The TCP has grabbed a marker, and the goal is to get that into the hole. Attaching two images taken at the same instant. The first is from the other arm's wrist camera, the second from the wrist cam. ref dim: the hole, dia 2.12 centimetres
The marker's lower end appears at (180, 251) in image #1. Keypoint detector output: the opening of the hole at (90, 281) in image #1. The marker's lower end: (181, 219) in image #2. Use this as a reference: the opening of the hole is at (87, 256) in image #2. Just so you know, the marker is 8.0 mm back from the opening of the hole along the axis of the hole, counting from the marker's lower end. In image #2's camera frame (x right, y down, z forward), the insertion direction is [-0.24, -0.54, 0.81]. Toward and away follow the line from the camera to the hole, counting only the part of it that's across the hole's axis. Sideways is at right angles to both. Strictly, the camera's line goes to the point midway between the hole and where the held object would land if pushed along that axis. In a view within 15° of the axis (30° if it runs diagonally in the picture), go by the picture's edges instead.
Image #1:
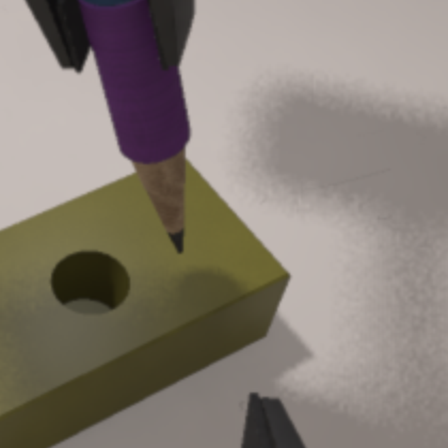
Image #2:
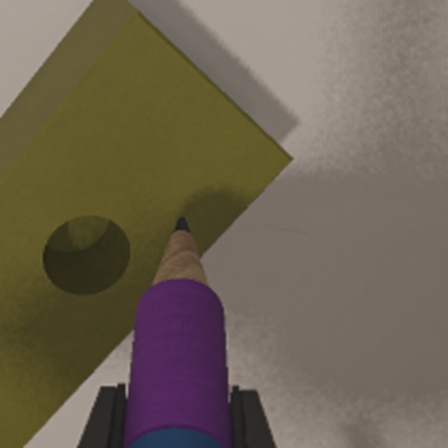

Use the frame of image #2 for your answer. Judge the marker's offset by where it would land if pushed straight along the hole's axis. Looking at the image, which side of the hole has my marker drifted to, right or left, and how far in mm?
Right, 23 mm
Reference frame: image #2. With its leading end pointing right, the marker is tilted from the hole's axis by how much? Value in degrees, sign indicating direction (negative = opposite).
+16
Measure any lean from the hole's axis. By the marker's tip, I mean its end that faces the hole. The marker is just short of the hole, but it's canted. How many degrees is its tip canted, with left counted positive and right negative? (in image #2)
-16°
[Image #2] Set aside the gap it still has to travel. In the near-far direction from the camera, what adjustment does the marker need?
Move it farther from the camera.
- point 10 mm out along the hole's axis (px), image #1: (92, 258)
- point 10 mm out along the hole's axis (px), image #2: (95, 276)
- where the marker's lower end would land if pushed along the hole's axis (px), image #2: (172, 205)
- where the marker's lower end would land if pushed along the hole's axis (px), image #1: (175, 269)
